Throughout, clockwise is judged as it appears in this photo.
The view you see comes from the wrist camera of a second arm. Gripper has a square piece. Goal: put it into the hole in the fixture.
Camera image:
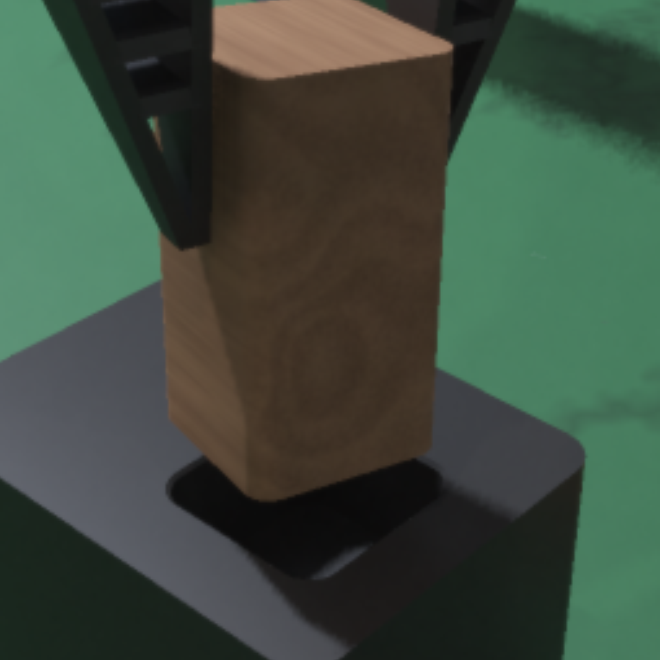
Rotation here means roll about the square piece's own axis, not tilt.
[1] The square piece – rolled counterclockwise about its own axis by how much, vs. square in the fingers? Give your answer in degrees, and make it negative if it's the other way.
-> 0
